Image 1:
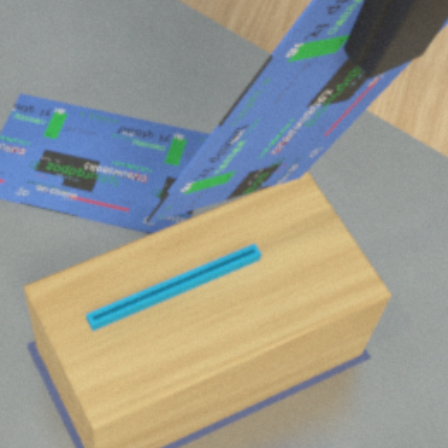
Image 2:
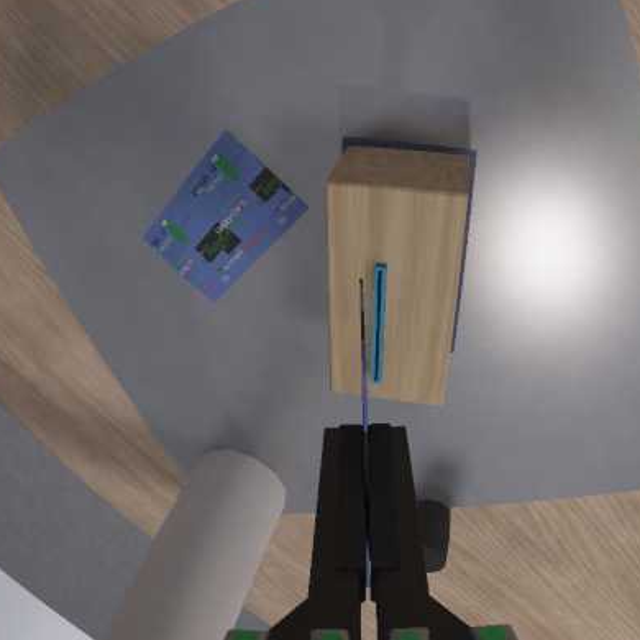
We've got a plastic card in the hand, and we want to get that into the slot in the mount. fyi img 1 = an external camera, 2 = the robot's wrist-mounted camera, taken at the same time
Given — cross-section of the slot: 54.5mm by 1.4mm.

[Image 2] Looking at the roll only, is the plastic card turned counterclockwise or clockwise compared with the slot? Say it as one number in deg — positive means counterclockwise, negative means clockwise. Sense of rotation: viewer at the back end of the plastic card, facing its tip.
4

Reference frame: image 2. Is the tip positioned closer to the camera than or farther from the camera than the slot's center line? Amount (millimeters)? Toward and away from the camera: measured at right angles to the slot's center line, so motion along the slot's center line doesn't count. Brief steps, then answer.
Image 2: tip at (362, 356), slot at (377, 329)
Image 1: tip at (226, 198), slot at (175, 283)
Let g be the gap along the axis, d the offset away from image 2's camera, and s the offset to the right in image 2
s ≈ -2.7 mm
In image 2 it looks 10.2 mm out along the axis: 0.59 g + 0.8 d + 0.01 s = 10.2
In image 1 it looks 23.9 mm out along the axis: 0.49 g - 0.29 d - 0.82 s = 23.9
Solving: g = 36.1 mm, d = -13.8 mm
Answer: Closer, 13.8 mm

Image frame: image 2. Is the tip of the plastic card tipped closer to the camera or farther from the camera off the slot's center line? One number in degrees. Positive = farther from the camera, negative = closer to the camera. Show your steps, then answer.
If it were straight, the plastic card would be seen about 39° from end-on
It's seen about 19° from end-on
Its back end leans 39 - 19 = 20° closer to the camera, so its tip points farther from the camera
Answer: 20

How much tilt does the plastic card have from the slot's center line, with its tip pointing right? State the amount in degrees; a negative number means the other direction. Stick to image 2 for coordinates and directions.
-6
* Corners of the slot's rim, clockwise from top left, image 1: (95, 314), (250, 249), (252, 253), (97, 318)
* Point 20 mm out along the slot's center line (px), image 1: (178, 248)
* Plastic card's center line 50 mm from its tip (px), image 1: (326, 83)
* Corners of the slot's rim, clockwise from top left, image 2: (377, 273), (381, 273), (377, 379), (374, 379)
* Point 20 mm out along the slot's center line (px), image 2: (369, 360)
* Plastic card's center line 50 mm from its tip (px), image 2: (364, 419)
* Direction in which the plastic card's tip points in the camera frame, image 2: [0.01, -0.32, 0.95]
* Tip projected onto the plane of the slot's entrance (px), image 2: (378, 300)
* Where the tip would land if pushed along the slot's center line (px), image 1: (216, 266)
